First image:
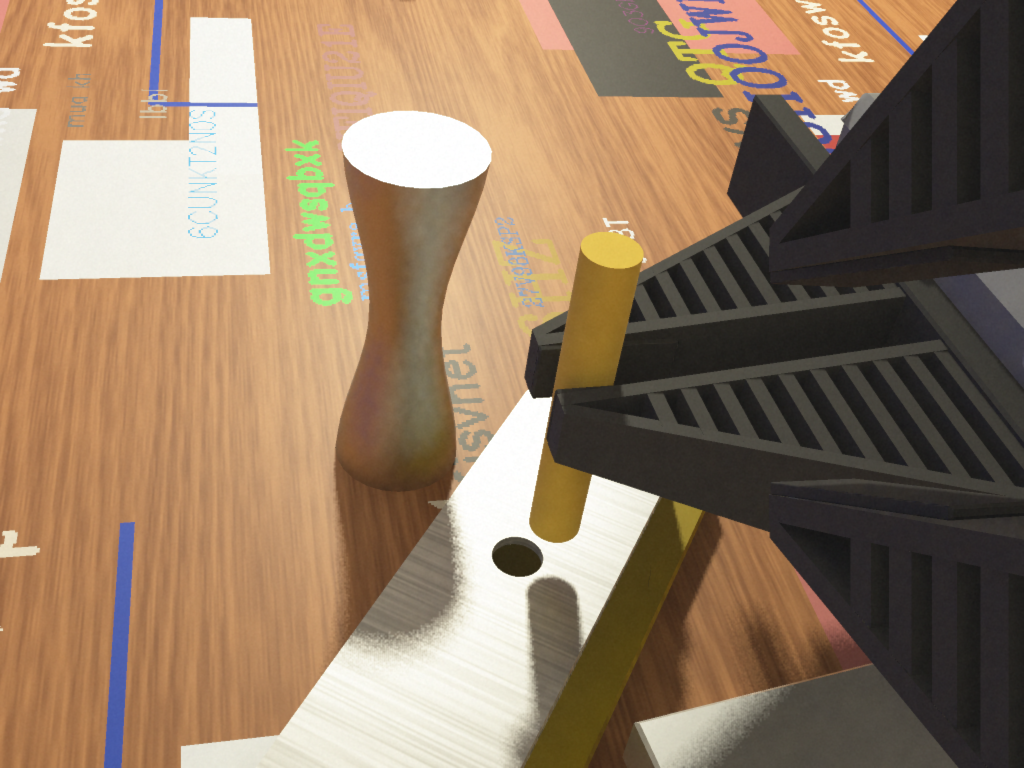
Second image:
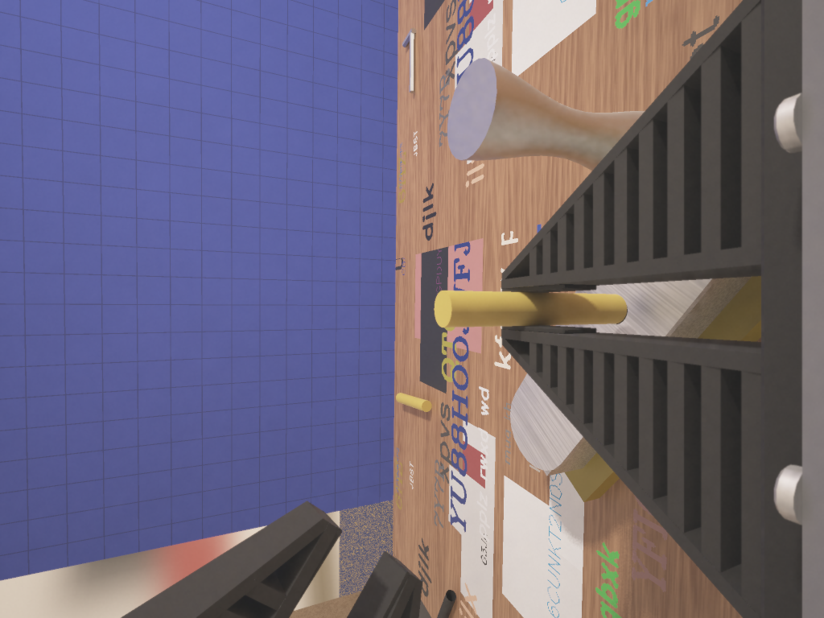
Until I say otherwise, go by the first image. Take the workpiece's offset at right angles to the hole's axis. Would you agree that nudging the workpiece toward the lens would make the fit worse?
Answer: No
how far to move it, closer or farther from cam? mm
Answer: closer, 2 mm
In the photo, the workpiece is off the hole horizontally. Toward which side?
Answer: The right side
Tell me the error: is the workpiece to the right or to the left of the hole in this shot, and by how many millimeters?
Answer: To the right, 5 millimeters
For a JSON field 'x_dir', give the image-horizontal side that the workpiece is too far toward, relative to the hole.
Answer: right
